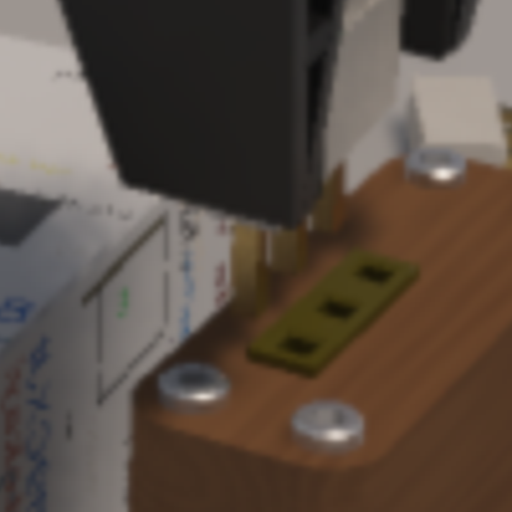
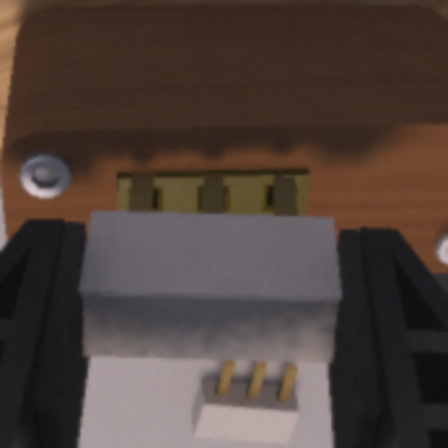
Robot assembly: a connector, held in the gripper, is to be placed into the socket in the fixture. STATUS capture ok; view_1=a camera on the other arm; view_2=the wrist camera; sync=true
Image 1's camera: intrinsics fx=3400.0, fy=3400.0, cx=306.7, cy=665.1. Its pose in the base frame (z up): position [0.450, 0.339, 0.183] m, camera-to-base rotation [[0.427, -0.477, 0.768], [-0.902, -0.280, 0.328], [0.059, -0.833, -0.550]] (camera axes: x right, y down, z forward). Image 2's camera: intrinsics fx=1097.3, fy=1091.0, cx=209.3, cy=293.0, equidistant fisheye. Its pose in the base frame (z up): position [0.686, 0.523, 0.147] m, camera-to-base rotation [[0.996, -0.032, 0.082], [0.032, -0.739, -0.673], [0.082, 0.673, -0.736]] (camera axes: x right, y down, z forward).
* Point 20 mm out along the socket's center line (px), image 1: [350, 97]
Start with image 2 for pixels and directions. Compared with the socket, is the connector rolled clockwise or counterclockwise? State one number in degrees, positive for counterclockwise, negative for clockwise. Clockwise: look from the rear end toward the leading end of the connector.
1
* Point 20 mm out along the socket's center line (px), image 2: [229, 314]
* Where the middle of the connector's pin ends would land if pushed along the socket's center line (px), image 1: [287, 294]
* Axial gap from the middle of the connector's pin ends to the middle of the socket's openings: 3 mm
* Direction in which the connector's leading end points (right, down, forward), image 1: [-0.02, 0.78, 0.63]
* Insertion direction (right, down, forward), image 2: [-0.08, -0.67, 0.74]
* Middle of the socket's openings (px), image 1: [335, 305]
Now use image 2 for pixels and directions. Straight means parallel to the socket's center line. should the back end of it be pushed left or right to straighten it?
right
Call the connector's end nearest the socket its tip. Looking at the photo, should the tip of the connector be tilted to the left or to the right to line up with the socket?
To the left.
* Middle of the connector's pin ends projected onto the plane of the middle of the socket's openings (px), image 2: [211, 167]
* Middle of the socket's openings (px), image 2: [213, 199]
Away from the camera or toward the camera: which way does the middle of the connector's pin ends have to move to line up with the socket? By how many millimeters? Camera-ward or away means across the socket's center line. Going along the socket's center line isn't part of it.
Away, 5 mm
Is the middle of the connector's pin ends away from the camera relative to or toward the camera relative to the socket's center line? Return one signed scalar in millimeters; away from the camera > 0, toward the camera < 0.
-5
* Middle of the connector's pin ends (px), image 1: [289, 266]
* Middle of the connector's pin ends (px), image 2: [213, 182]
